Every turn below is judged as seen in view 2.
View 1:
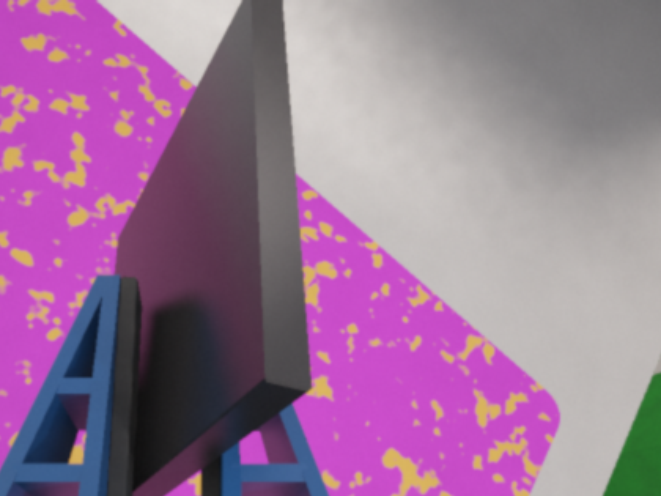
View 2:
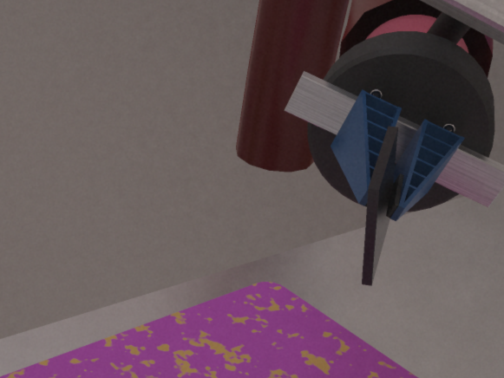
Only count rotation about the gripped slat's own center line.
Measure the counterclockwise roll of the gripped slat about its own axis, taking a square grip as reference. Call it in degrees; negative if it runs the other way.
24

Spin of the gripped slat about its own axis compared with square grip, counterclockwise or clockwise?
Counterclockwise
